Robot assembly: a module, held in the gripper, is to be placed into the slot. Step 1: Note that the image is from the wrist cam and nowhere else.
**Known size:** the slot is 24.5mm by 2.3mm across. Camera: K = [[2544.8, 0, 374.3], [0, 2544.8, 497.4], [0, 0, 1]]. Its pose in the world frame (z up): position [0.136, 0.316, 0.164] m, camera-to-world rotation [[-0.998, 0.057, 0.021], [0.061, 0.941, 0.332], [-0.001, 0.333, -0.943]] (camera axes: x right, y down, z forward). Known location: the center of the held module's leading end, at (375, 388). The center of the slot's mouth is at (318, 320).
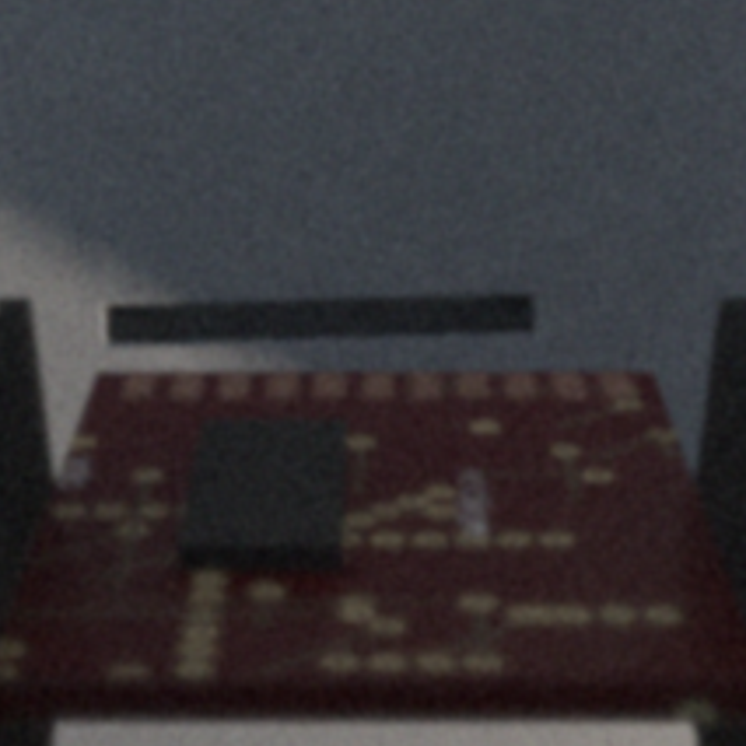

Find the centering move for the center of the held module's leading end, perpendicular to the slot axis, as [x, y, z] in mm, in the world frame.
[3.7, 6.7, 0.0]
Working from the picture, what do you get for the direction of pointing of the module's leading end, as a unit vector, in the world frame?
[0.00, 0.00, -1.00]
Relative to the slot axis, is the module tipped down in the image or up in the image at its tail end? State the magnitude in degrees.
0 degrees
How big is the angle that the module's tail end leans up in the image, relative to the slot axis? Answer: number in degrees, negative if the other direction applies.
0
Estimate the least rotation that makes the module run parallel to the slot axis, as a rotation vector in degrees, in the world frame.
[0, 0, 0]
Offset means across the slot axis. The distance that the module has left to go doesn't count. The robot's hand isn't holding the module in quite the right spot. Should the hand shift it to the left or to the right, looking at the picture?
It should shift it to the left.
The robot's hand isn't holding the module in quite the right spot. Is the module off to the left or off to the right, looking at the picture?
It's off to the right.
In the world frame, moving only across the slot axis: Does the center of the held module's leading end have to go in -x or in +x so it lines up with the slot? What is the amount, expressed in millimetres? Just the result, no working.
3.7 mm +x
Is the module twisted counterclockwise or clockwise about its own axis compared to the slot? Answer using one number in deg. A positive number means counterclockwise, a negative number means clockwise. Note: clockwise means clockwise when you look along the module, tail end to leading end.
-2
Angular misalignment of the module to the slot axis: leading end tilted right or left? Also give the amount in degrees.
0 degrees
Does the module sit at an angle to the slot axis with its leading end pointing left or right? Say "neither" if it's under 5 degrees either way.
neither
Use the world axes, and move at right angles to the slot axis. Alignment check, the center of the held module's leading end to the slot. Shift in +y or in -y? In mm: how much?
6.7 mm +y
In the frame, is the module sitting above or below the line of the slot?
Above
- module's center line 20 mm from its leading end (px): (374, 552)
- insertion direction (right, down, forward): [0.00, -0.33, 0.94]
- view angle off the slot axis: 15 degrees
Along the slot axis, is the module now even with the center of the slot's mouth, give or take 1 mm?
no
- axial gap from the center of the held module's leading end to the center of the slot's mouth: 36.1 mm
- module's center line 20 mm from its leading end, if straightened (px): (374, 552)
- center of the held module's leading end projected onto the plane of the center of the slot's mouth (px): (375, 200)
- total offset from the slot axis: 7.7 mm
